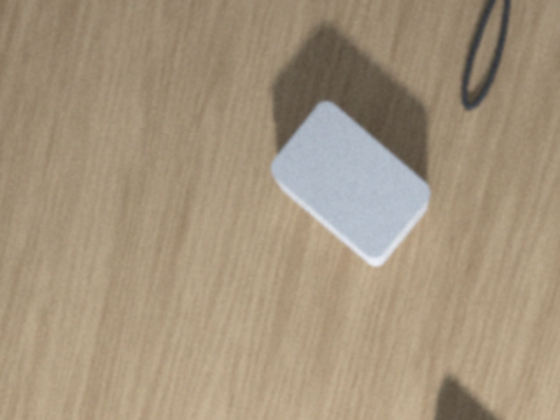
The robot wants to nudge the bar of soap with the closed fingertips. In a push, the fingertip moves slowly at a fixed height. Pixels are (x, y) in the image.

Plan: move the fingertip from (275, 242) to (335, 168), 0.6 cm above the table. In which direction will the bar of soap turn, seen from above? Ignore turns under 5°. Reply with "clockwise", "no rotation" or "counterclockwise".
clockwise
